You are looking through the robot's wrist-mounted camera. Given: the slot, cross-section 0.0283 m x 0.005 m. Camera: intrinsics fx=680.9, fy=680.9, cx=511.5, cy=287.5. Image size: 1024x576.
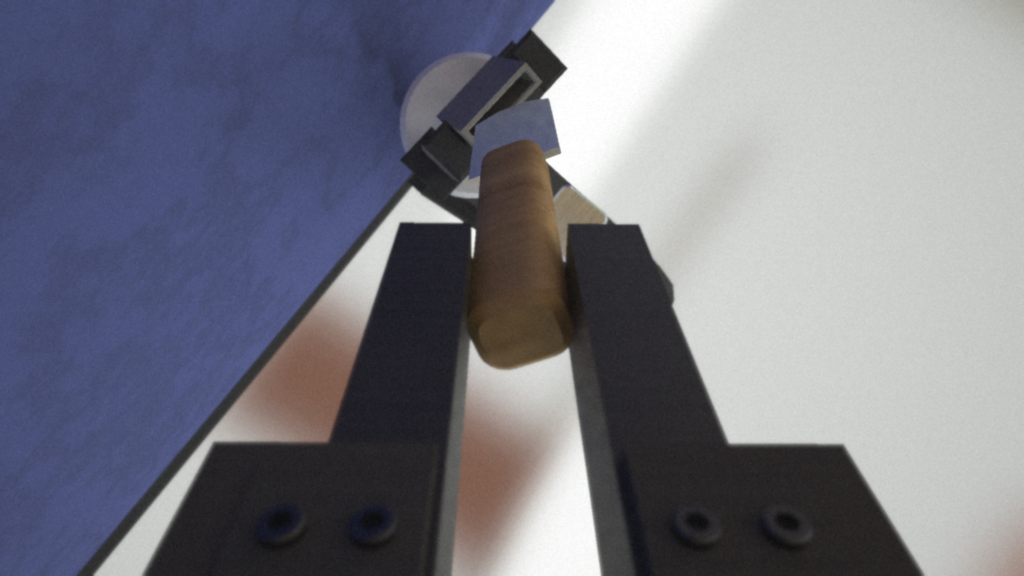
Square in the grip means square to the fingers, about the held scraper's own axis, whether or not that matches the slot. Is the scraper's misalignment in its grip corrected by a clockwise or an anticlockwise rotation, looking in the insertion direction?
Clockwise

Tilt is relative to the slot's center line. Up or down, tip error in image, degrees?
Up 14°

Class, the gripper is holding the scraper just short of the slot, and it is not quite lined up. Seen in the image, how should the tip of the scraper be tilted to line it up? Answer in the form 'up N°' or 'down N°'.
down 14°

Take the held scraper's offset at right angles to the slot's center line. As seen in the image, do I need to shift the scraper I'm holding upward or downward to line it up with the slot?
downward

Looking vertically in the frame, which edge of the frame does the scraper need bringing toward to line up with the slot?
The bottom edge

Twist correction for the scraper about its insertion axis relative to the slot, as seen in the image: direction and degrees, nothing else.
counterclockwise 21°

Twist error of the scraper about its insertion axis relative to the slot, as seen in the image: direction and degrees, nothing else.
clockwise 21°

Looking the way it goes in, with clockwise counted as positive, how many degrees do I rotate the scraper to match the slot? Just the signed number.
-21

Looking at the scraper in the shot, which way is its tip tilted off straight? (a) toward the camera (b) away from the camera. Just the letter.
b
